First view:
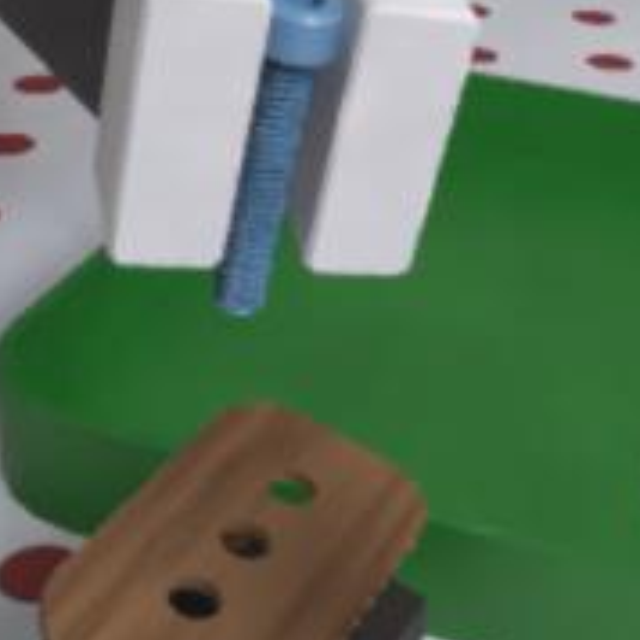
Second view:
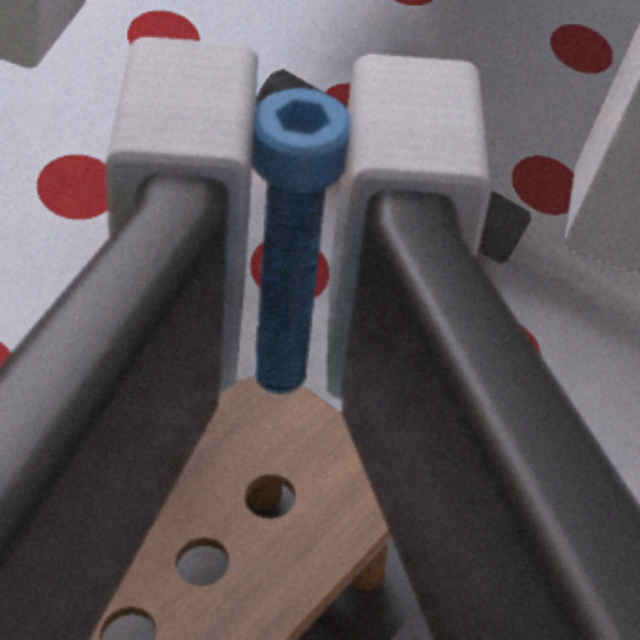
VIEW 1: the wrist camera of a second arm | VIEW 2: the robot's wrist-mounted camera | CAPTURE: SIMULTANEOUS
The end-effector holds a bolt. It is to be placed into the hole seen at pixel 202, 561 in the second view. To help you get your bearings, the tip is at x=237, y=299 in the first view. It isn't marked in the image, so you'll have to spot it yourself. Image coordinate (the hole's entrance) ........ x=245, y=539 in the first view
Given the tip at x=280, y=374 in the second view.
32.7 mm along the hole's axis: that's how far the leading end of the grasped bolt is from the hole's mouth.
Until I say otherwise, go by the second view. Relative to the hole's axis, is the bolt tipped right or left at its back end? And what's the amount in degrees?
3° right

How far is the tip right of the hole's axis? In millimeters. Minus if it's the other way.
8.5

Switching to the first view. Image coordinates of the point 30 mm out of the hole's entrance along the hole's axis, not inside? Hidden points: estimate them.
x=315, y=326

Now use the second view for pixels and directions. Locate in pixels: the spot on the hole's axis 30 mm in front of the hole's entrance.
x=188, y=391

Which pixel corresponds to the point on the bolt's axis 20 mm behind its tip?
x=293, y=223

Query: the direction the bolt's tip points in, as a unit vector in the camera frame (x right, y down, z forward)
[-0.09, 0.74, 0.66]

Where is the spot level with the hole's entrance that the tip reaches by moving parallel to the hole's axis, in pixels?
x=280, y=561

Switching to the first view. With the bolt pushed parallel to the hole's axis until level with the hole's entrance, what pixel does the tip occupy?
x=169, y=539
